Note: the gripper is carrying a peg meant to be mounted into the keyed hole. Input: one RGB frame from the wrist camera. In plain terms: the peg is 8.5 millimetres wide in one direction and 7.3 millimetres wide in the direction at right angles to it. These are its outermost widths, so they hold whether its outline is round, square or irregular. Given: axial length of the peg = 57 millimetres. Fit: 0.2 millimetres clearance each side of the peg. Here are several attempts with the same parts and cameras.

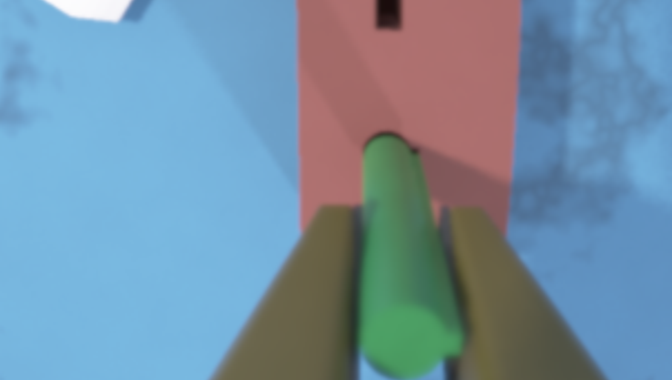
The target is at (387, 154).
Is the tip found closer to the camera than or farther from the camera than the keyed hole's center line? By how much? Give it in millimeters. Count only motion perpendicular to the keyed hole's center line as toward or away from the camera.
0.1 mm farther
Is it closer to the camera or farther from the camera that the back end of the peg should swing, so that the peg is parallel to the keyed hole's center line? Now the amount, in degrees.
0°
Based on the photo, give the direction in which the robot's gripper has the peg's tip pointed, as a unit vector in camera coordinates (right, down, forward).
[0.08, -0.39, 0.92]

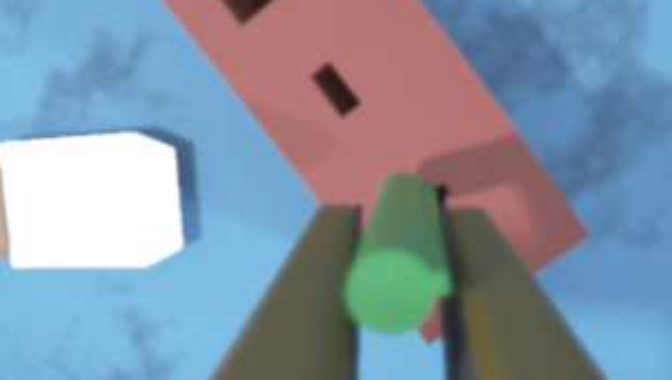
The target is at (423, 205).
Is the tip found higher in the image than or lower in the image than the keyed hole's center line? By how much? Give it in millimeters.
3.0 mm higher
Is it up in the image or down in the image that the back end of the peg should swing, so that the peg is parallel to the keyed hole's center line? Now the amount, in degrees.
2° down
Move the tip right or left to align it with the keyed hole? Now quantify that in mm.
2.8 mm right
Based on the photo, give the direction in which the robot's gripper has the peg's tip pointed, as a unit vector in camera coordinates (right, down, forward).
[0.14, -0.22, 0.96]

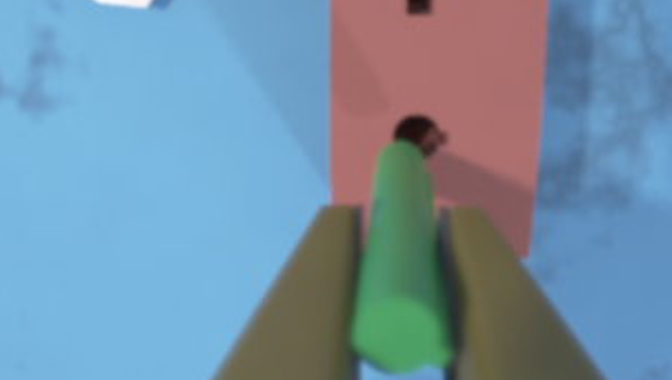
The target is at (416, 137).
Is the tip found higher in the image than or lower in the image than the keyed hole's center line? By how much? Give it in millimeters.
3.0 mm lower
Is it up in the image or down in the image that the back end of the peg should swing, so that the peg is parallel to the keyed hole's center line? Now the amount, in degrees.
1° down
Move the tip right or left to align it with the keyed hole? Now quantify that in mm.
2.7 mm right
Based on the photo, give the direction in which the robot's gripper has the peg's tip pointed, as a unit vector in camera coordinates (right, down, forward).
[0.12, -0.37, 0.92]

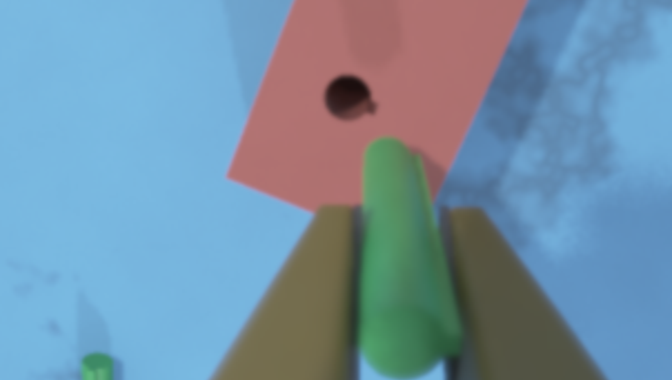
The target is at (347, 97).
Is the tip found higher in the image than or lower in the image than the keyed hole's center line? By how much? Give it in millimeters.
7.8 mm lower
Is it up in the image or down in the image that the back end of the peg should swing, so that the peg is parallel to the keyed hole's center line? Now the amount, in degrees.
1° up
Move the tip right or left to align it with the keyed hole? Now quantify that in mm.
6.5 mm left
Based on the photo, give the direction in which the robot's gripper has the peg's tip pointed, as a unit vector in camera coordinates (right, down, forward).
[0.08, -0.39, 0.92]

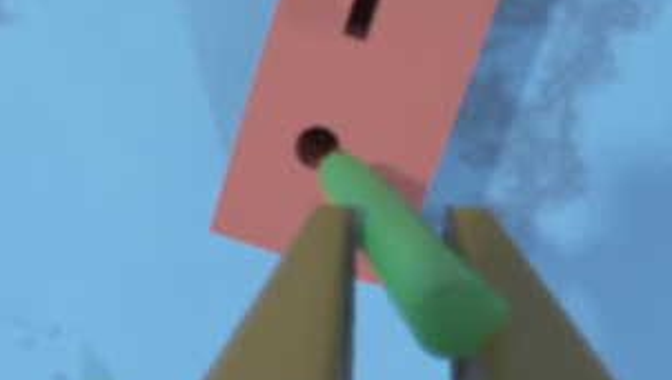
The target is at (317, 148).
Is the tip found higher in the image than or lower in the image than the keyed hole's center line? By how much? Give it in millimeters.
1.3 mm lower
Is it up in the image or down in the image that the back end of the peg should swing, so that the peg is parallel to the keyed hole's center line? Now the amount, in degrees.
3° down
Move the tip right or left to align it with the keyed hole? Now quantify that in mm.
4.4 mm left
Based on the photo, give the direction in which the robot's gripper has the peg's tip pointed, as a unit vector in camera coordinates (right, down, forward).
[-0.11, -0.31, 0.94]

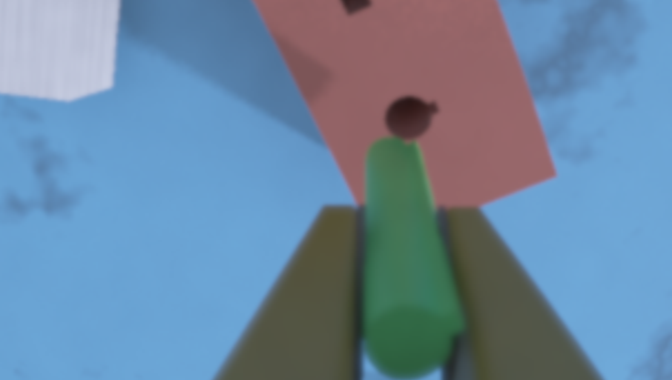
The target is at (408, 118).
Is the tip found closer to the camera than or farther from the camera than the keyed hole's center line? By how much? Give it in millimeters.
2.4 mm farther
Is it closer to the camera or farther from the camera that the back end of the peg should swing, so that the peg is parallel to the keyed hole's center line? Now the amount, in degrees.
12° farther
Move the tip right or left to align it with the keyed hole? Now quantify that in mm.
4.5 mm right
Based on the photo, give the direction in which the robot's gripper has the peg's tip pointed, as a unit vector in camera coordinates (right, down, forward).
[0.08, -0.39, 0.92]

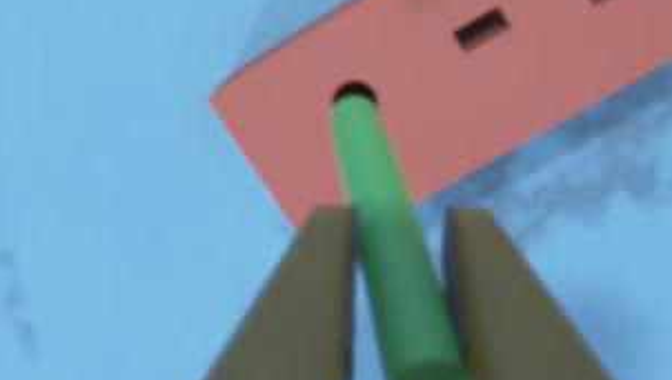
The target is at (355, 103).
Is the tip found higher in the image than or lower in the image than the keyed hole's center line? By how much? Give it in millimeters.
0.1 mm lower
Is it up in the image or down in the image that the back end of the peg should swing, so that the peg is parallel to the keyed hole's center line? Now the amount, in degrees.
12° up
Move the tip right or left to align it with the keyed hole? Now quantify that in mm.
0.1 mm right
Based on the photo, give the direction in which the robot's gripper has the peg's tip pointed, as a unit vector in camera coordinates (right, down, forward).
[-0.06, -0.57, 0.82]

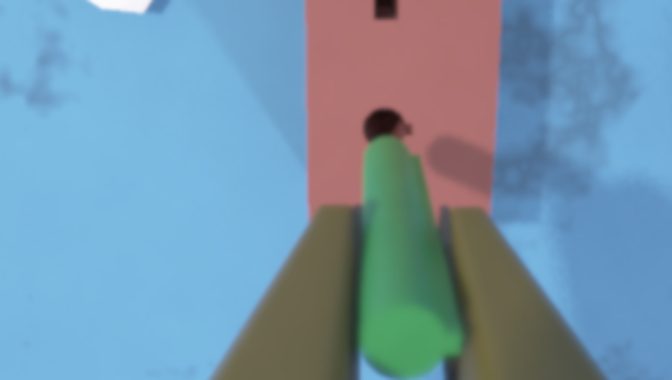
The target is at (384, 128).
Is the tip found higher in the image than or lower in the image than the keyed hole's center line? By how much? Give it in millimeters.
0.0 mm
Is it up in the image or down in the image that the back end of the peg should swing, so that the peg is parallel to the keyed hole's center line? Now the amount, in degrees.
0°
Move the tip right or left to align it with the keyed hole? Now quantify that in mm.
0.0 mm
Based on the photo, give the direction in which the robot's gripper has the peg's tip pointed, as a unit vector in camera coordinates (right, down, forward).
[0.08, -0.39, 0.92]
